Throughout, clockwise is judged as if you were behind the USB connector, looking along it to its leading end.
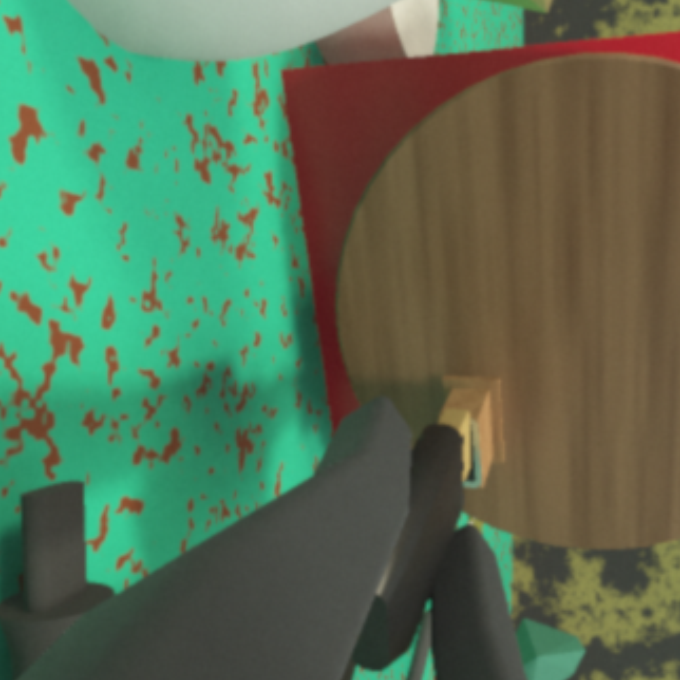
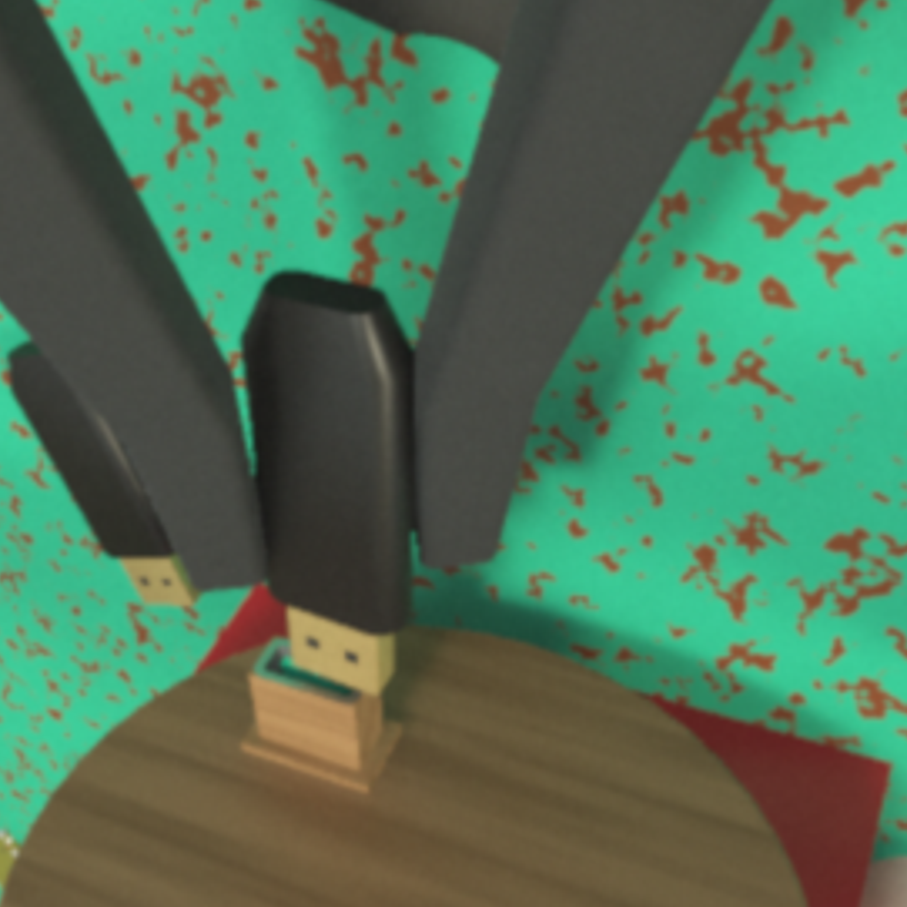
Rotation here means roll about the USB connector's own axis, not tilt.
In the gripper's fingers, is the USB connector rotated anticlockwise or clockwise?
clockwise
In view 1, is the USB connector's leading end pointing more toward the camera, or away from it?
away
